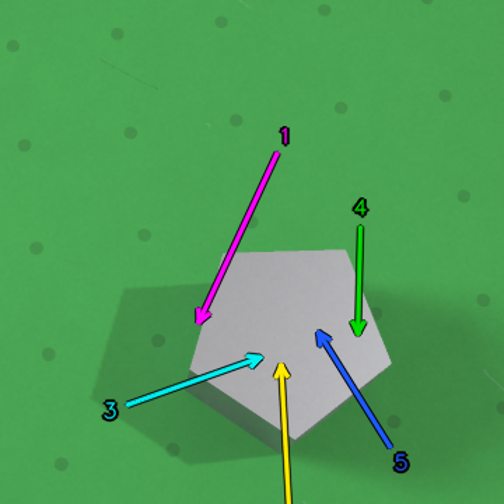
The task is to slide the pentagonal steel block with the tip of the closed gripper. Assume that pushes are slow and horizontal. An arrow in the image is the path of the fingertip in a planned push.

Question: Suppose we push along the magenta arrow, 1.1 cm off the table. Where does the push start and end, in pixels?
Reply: From [277, 153] to [198, 321]

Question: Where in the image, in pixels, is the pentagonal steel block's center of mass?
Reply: [282, 346]

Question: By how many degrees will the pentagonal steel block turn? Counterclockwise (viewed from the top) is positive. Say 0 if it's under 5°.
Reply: 40
